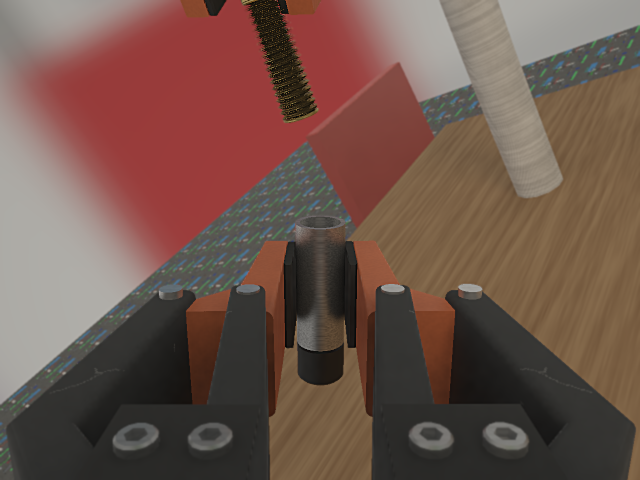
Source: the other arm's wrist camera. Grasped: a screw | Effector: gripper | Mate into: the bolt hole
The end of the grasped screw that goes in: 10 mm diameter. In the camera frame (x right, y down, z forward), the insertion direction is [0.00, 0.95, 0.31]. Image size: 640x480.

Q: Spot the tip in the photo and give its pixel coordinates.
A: (301, 116)

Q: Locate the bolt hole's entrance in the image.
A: (320, 222)

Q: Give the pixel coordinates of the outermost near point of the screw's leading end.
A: (301, 120)

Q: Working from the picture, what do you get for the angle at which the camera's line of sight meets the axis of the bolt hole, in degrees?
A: 74 degrees

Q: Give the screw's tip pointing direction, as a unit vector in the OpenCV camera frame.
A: [0.31, 0.87, 0.38]

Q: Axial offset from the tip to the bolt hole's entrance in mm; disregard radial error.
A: 28.3 mm

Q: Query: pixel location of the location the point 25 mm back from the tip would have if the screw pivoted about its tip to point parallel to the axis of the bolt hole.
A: (300, 12)

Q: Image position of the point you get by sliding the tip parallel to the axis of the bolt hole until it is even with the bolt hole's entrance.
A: (302, 221)

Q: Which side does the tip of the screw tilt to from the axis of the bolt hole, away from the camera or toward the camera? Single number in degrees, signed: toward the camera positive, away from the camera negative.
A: -5

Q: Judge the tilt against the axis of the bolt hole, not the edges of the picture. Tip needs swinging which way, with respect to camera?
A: Toward the camera.

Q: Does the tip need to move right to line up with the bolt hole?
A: Yes

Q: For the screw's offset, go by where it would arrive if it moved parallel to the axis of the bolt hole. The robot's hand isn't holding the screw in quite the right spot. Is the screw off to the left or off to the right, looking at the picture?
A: It's off to the left.

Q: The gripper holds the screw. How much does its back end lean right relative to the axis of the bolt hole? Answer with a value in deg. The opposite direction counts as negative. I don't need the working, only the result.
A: -18

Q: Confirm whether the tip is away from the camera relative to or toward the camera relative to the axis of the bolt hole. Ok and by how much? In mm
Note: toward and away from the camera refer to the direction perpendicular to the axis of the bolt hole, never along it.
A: Away, 0.3 mm
